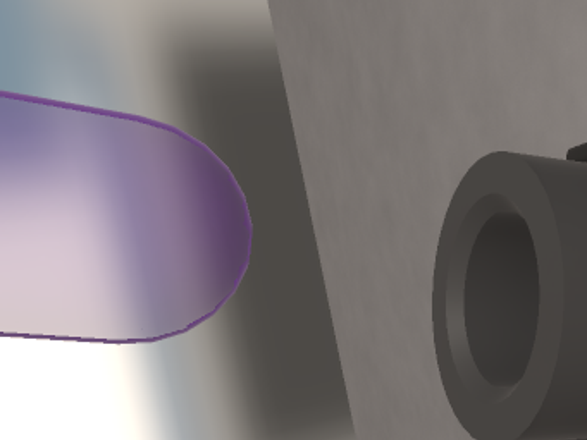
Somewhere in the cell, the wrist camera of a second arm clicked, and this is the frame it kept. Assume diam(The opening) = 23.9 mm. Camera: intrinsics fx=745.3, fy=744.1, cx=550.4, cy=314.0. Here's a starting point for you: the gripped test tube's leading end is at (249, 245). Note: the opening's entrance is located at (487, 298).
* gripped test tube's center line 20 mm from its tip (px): (29, 218)
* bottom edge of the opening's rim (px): (483, 388)
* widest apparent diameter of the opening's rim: 180 px
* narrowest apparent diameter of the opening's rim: 79 px
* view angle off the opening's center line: 64 degrees
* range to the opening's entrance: 9.9 cm
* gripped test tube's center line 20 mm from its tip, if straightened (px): (25, 232)
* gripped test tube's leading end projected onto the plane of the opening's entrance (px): (496, 259)
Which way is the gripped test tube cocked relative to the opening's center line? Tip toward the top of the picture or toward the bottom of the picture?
down
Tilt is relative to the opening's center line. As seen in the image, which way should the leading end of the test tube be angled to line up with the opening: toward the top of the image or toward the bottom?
top
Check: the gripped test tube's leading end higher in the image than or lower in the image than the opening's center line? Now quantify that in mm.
higher, 5.2 mm
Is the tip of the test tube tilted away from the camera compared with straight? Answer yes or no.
no
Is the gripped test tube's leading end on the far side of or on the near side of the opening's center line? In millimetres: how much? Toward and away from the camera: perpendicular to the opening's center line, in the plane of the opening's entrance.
near side, 2.4 mm
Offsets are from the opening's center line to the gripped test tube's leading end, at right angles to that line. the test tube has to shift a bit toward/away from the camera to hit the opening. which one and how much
away, 2.4 mm
